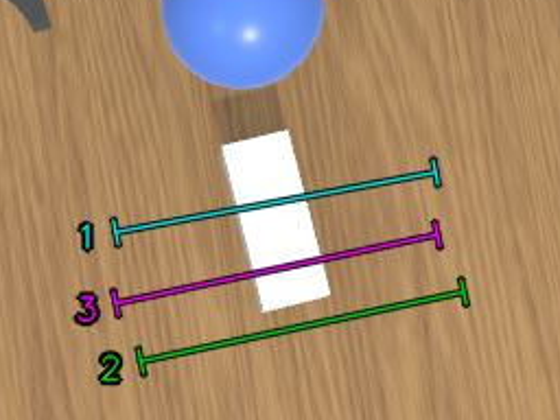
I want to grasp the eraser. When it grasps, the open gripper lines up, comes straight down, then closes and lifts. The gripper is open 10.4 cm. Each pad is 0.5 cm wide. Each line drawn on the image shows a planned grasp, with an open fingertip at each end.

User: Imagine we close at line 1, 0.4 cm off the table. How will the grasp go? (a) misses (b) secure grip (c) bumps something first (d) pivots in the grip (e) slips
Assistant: b
